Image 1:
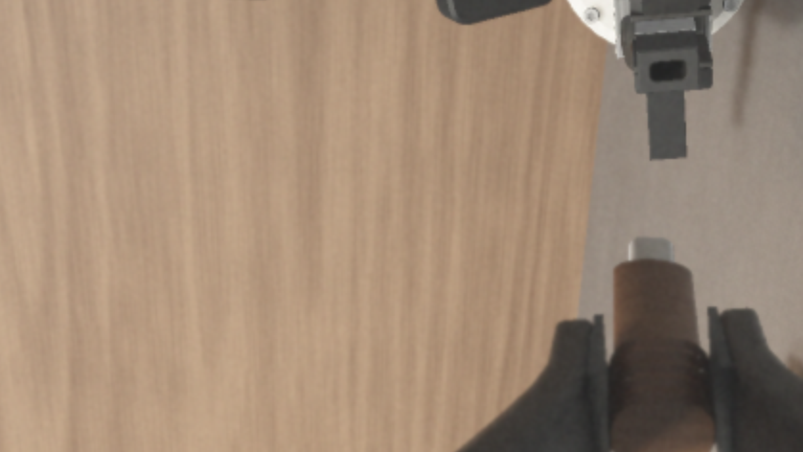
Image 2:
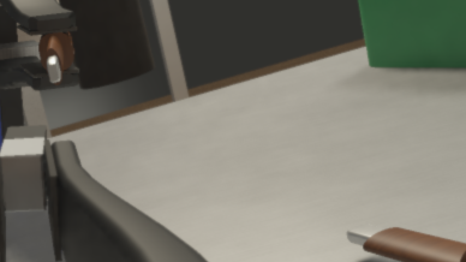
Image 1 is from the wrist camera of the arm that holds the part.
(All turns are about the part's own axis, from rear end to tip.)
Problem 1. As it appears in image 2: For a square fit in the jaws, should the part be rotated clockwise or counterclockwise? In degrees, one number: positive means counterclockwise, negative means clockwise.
-9
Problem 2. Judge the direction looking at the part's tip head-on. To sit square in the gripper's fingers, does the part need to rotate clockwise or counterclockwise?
clockwise
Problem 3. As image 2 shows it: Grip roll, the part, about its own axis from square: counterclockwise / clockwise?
counterclockwise
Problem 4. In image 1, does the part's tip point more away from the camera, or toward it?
away
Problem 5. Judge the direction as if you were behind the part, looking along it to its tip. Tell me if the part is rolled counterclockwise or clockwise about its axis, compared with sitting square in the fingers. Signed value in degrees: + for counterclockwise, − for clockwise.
-9
